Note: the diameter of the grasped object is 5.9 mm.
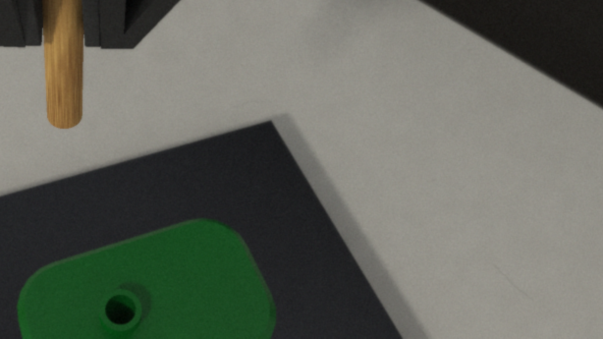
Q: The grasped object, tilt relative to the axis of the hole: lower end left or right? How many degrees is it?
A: Left, 2°

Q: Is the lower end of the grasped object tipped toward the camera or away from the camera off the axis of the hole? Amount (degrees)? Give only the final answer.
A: 0°

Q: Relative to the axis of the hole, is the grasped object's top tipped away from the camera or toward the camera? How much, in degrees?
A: 0°

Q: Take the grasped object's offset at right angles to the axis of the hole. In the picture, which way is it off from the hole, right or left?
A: left

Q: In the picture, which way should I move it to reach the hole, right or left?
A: right

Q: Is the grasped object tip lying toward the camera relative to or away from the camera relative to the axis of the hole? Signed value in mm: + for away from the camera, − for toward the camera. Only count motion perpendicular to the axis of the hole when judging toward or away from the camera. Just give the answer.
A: 8.3
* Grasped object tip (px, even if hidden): (64, 117)
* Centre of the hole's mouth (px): (120, 309)
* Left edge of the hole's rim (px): (105, 309)
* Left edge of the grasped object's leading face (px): (52, 117)
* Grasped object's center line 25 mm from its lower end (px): (63, 11)
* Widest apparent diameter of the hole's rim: 31 px
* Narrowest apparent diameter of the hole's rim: 30 px
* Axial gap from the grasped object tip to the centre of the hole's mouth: 61.7 mm
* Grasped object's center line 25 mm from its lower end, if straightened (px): (57, 10)
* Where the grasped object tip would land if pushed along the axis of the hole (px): (75, 276)
